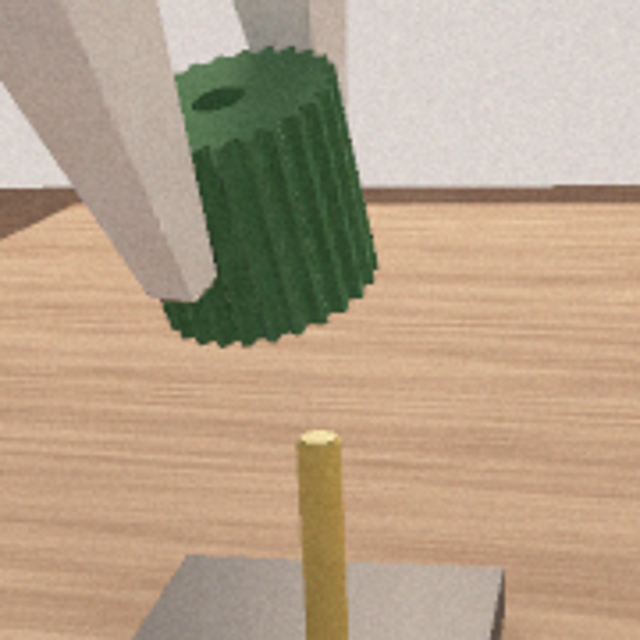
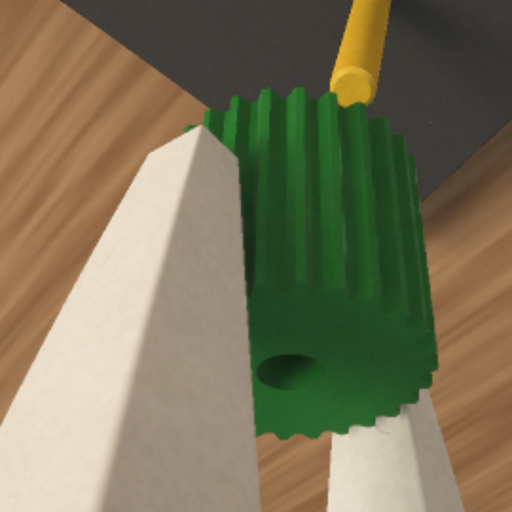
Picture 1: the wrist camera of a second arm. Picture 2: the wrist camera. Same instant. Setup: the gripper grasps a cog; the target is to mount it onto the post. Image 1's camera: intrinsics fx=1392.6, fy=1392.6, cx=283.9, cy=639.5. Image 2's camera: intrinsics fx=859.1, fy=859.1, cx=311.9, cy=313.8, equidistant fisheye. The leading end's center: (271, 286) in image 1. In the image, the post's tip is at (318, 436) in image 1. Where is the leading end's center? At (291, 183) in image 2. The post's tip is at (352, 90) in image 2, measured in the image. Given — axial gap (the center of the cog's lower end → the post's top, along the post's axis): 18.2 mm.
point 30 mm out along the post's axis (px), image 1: (306, 187)
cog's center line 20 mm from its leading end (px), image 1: (226, 127)
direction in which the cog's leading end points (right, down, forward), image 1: [0.24, 0.71, 0.66]
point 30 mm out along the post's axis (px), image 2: (322, 222)
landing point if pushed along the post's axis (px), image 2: (313, 110)
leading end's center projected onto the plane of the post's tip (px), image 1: (279, 430)
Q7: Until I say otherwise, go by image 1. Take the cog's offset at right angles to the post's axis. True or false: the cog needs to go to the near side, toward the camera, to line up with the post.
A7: True
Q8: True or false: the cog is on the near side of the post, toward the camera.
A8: False
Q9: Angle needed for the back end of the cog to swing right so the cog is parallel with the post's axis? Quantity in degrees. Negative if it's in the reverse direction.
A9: 11
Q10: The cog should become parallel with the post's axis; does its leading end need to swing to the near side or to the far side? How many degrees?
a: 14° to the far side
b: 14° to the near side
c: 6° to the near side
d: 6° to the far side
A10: b
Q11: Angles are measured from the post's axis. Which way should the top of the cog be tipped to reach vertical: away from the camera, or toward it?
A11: away
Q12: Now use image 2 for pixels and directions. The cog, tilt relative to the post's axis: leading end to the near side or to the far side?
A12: near side
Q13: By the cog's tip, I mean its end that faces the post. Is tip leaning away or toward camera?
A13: toward
